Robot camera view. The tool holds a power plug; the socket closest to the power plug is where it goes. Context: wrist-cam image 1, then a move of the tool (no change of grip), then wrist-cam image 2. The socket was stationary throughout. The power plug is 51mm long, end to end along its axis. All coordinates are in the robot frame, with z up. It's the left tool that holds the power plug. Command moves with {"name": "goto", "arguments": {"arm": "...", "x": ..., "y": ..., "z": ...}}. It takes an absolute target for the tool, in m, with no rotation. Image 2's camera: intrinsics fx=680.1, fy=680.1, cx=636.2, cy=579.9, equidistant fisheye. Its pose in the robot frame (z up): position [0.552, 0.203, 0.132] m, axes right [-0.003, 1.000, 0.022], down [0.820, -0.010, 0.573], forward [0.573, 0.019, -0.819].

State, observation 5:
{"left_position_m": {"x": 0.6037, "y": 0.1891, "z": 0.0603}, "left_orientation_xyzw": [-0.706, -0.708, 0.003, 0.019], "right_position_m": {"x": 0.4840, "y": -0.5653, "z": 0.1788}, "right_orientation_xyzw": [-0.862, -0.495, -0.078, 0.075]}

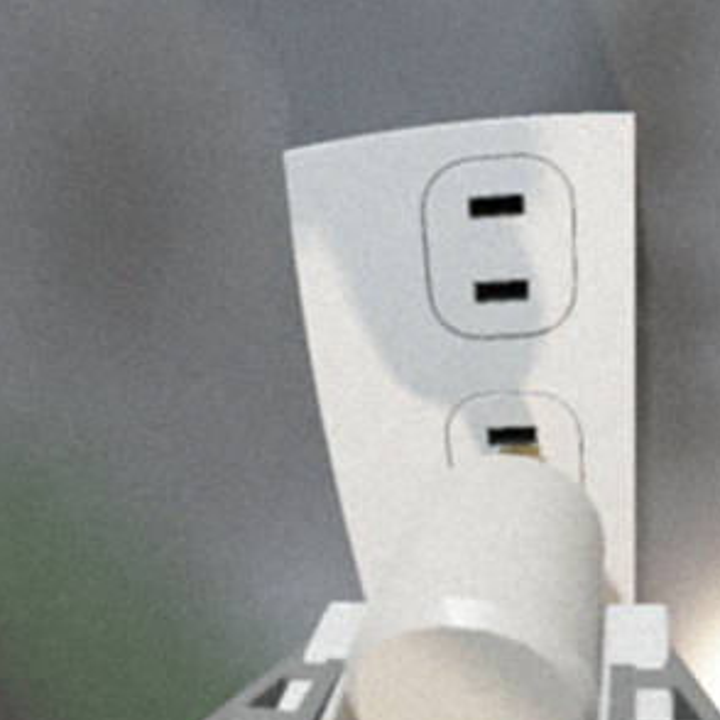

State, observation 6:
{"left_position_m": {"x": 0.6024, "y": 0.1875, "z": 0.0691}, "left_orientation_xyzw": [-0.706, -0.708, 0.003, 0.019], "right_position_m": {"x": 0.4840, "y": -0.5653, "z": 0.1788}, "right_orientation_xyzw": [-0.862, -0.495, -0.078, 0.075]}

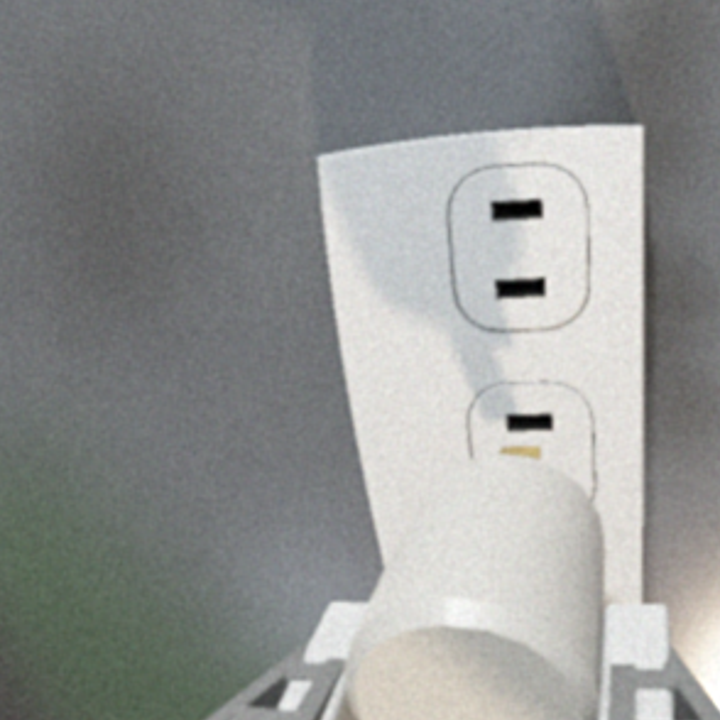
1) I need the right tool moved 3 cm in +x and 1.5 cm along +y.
{"name": "goto", "arguments": {"arm": "right", "x": 0.5140, "y": -0.5503, "z": 0.1788}}

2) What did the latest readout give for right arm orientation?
[-0.862, -0.495, -0.078, 0.075]

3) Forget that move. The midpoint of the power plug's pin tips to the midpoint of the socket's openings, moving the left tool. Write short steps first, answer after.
Now at {"x": 0.6024, "y": 0.1875, "z": 0.0691}
Move by {"x": -0.0003, "y": 0.0000, "z": -0.0107}
x: 0.6024 - 0.0003 = 0.6021
y: 0.1875 + 0.0000 = 0.1875
z: 0.0691 - 0.0107 = 0.0584
So: {"name": "goto", "arguments": {"arm": "left", "x": 0.6021, "y": 0.1875, "z": 0.0584}}
